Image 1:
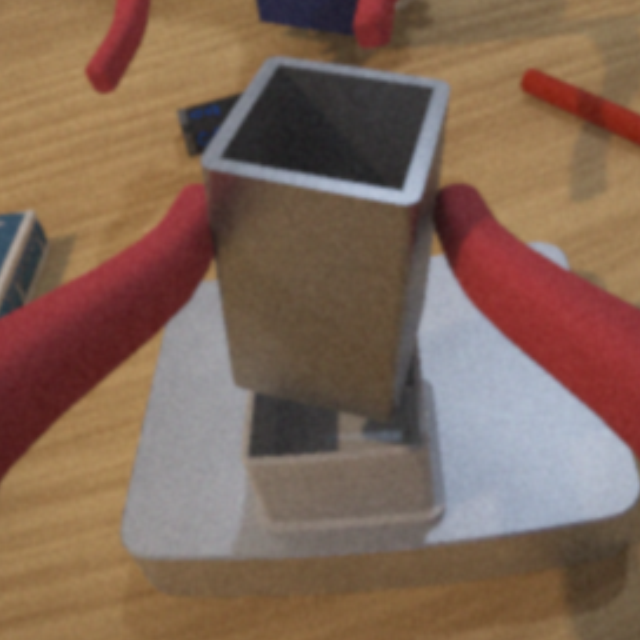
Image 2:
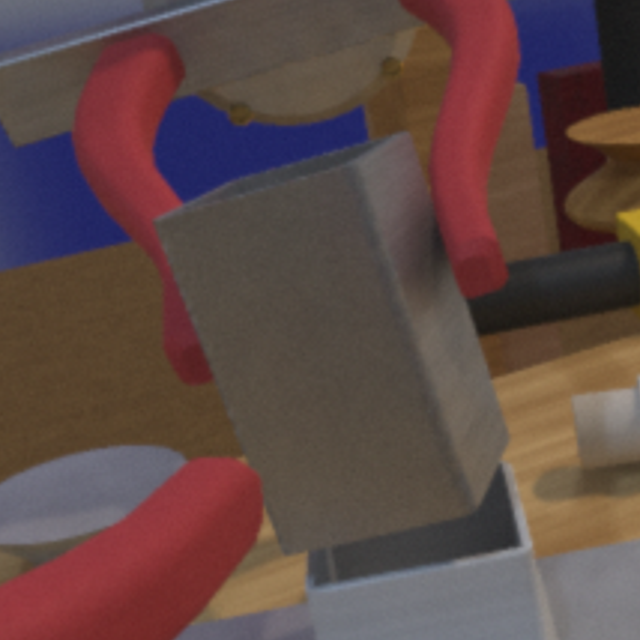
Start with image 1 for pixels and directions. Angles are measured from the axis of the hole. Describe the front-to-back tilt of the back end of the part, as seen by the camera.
Leaning toward the camera
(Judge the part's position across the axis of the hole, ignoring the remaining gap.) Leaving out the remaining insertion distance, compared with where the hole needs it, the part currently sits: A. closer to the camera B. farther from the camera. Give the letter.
B
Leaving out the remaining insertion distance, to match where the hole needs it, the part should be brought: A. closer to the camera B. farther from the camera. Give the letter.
A
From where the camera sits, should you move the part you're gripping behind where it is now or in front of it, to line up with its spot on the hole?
In front
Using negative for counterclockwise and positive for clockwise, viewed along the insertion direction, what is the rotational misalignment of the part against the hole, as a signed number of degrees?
+16°
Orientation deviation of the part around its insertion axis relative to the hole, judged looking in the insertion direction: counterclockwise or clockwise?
clockwise
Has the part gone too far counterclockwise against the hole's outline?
No
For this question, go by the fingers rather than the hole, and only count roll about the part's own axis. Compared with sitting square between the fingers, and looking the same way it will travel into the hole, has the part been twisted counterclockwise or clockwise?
clockwise
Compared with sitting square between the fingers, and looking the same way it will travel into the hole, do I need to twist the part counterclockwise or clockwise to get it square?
counterclockwise
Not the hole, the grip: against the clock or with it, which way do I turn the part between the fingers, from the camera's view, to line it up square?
against
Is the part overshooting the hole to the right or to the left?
right
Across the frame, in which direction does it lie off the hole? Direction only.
right
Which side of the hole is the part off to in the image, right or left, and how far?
Right, 1.7 mm
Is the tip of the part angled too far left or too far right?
Too far left
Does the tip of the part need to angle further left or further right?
Further right
